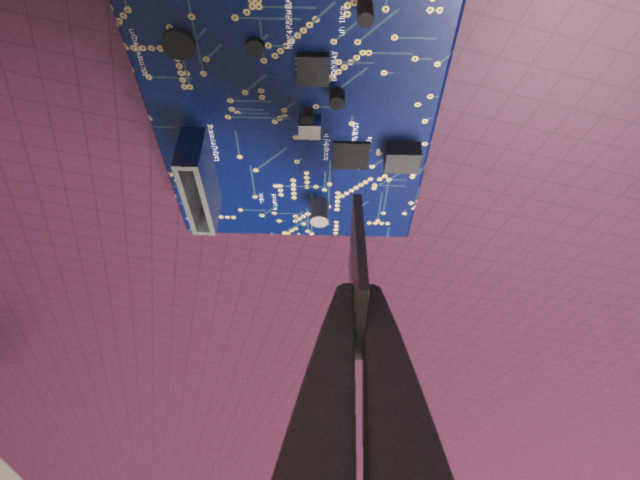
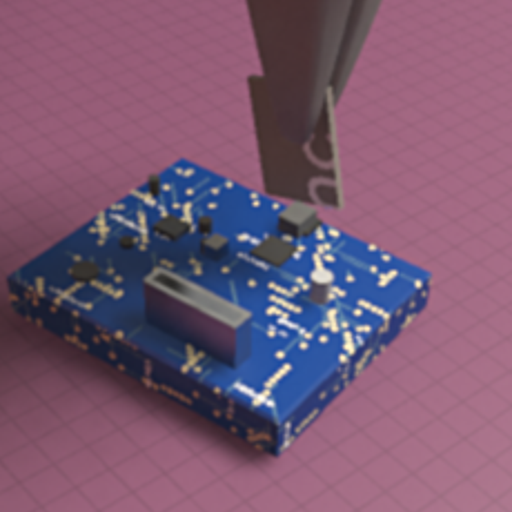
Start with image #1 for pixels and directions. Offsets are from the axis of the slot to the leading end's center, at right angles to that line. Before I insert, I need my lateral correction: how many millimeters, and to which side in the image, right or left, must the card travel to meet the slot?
42.2 mm, left
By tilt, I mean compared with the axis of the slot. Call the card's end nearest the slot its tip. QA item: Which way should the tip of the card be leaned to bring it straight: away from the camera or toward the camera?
The tip should be leaned 13° toward the camera.
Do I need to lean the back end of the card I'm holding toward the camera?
No.
